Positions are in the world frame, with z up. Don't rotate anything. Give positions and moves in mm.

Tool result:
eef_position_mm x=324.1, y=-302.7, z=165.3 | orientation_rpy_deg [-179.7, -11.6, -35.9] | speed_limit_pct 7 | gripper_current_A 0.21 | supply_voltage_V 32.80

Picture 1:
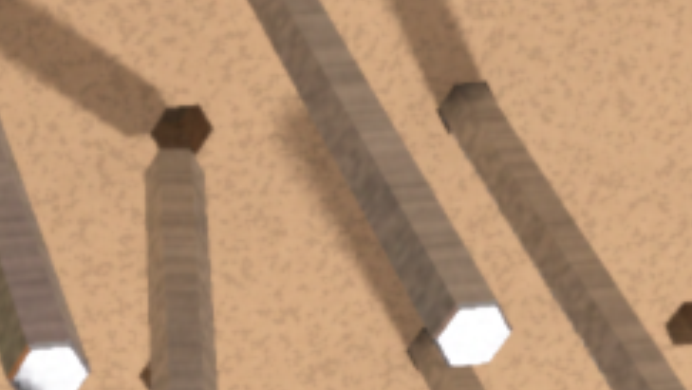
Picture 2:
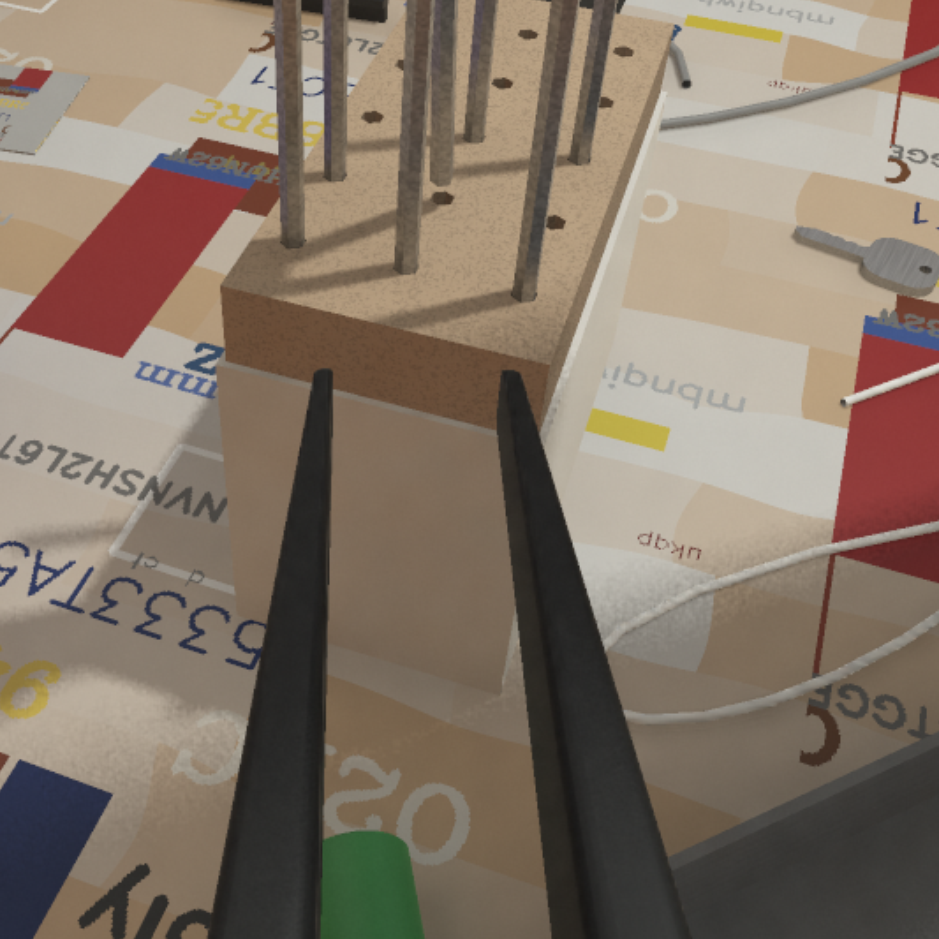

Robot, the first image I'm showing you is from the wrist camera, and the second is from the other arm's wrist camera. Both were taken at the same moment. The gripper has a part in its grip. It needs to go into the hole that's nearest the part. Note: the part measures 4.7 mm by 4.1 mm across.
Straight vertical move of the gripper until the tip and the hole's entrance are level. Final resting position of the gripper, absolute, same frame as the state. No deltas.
x=324.1, y=-302.7, z=159.5
